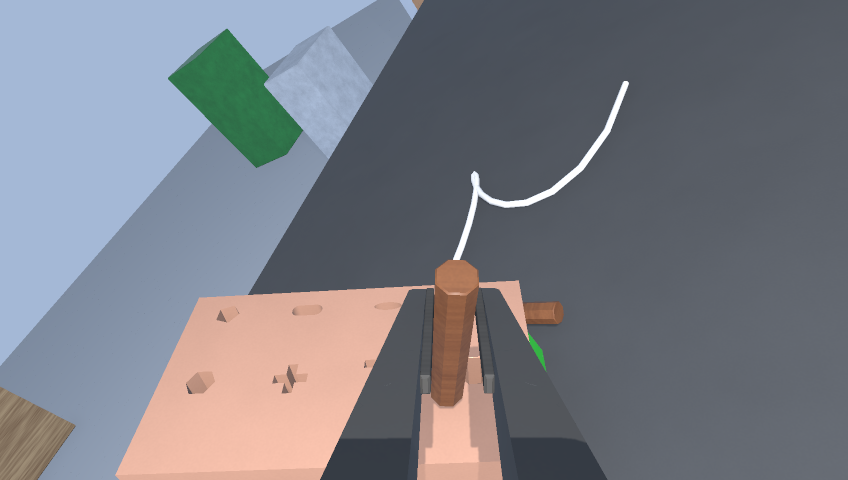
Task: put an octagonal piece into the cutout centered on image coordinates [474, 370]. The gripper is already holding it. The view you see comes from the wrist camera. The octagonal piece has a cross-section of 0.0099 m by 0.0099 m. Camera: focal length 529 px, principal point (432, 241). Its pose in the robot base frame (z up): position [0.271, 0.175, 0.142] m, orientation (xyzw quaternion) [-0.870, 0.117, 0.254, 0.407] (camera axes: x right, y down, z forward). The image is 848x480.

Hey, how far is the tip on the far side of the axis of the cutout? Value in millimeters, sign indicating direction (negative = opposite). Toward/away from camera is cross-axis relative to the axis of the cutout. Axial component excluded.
-10
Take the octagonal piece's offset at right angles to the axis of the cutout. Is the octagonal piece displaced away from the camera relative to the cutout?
No
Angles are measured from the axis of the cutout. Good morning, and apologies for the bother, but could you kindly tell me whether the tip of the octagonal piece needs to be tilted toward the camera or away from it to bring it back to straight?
Toward
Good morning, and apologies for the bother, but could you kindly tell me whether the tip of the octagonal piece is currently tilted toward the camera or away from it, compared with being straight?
Away
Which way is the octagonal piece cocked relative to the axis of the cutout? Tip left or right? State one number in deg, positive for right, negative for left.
-5
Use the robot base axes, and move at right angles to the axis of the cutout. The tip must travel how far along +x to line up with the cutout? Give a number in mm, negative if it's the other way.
8
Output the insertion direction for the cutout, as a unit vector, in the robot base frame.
[-0.47, 0.00, -0.88]
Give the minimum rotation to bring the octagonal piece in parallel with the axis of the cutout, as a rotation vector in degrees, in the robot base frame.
[-9, -6, 5]
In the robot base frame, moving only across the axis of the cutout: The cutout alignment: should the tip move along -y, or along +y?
+y
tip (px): (446, 391)
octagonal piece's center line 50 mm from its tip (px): (454, 303)
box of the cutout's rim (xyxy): [458, 357, 490, 383]
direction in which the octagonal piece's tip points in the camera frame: [-0.02, 0.64, 0.77]
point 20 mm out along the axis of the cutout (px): (472, 330)
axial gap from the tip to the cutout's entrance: 4 mm
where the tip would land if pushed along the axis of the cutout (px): (447, 398)
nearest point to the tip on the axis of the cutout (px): (474, 363)
